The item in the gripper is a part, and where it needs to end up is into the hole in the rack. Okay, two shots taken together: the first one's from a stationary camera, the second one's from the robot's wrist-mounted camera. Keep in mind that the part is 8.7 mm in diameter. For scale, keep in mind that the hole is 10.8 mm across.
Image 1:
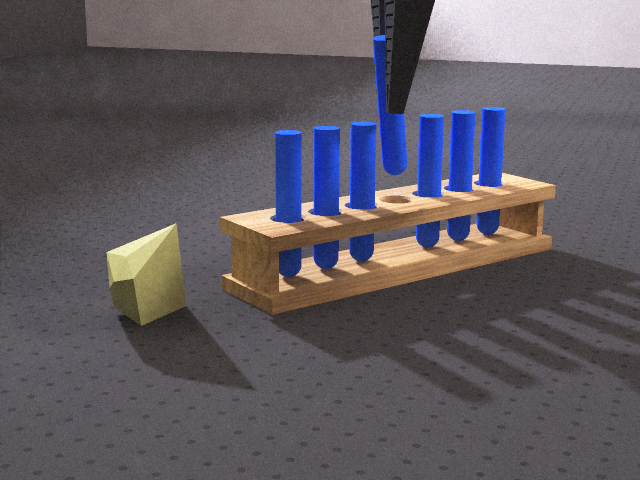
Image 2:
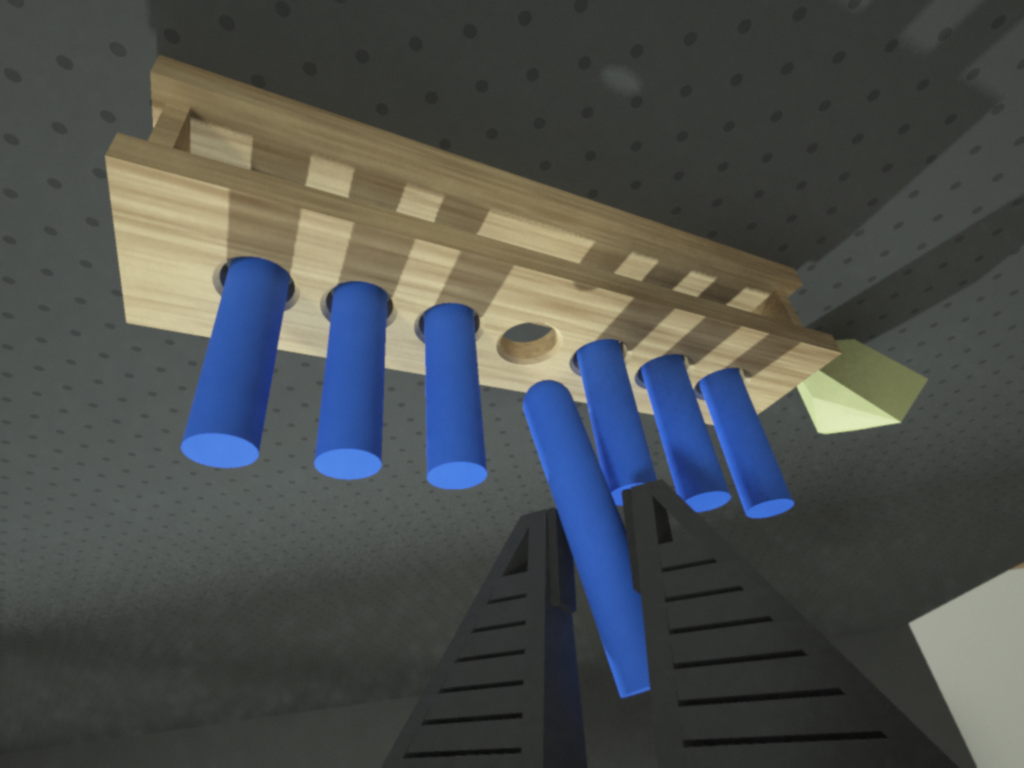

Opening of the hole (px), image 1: (396, 199)
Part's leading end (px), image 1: (395, 174)
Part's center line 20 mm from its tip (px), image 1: (391, 120)
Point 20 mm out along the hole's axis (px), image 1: (397, 144)
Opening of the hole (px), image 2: (529, 344)
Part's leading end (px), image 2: (541, 384)
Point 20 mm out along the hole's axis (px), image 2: (543, 437)
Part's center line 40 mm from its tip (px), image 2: (626, 615)
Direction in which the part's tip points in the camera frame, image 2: [-0.27, -0.80, 0.54]
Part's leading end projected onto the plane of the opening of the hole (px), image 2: (534, 344)
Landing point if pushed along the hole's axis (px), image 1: (395, 199)

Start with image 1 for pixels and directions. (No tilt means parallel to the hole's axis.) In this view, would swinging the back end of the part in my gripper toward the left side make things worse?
Yes

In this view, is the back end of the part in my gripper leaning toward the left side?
Yes

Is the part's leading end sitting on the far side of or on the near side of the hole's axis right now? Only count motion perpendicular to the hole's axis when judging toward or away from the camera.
Near side

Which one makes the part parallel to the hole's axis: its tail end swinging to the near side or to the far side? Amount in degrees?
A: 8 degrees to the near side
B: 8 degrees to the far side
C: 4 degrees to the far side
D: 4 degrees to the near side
B

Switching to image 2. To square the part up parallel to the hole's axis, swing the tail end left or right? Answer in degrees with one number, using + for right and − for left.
-9

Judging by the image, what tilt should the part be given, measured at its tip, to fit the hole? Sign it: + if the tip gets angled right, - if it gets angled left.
9°

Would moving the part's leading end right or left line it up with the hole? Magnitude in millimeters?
Left, 0.9 mm

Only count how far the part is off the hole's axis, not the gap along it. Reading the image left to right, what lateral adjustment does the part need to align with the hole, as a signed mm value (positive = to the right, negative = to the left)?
-0.9 mm

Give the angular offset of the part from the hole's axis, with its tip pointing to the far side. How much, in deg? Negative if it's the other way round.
-2

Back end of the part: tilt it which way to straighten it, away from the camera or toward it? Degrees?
Toward the camera, 2°
